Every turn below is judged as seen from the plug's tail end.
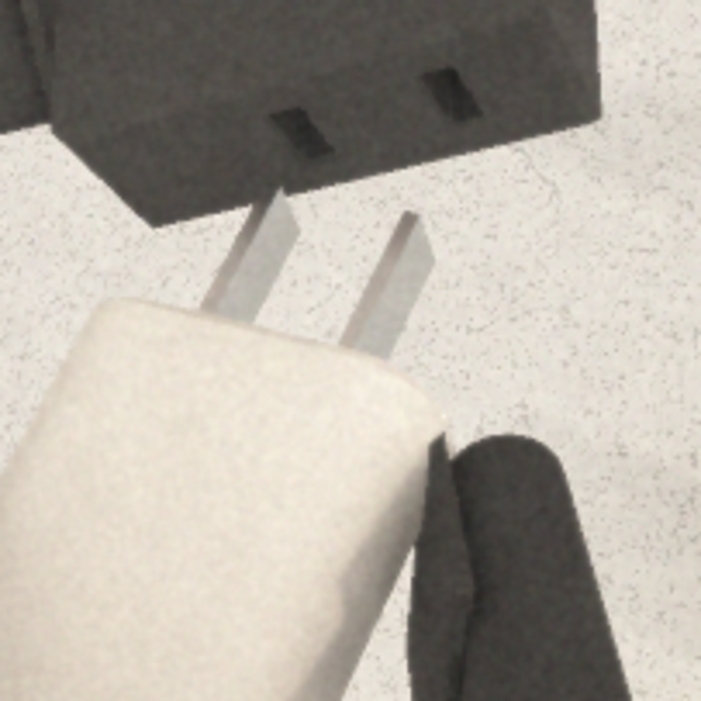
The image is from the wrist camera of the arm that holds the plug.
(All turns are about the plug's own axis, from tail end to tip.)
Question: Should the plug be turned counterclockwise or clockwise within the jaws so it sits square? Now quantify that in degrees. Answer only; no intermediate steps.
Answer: Clockwise, 20°
